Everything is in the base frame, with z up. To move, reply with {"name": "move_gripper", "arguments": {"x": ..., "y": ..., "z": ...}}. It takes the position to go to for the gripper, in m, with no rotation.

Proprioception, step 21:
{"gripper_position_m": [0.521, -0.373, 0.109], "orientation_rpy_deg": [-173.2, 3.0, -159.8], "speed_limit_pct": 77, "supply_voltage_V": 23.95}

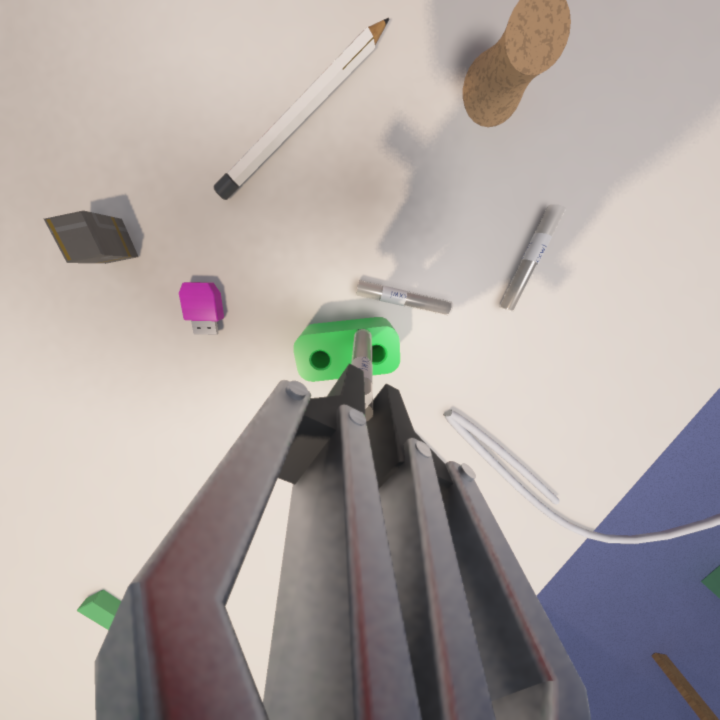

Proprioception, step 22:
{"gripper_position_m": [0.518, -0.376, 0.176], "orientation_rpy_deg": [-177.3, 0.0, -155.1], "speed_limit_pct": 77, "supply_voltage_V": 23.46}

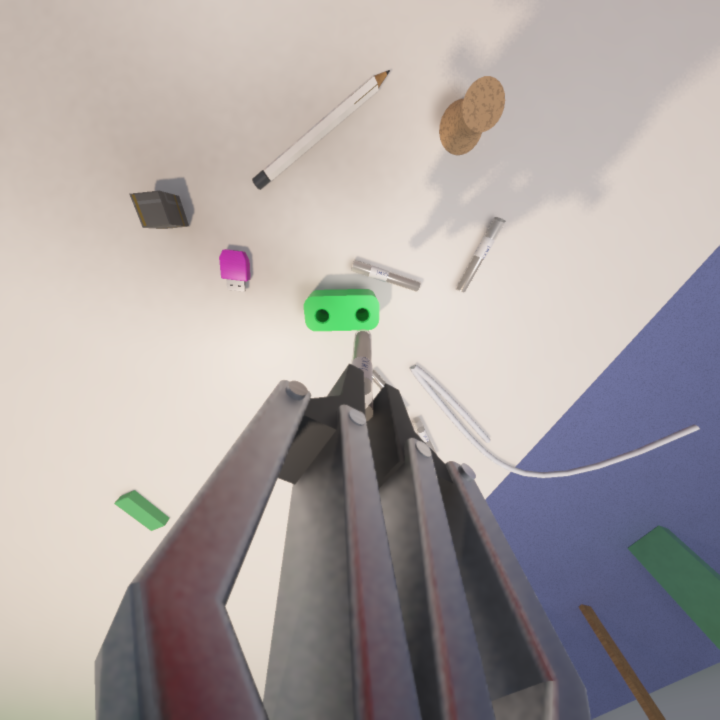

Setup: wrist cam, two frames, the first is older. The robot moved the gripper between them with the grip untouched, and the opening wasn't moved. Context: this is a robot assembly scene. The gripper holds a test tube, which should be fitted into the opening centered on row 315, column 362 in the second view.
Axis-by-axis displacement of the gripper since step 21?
[-0.003, -0.003, 0.067]
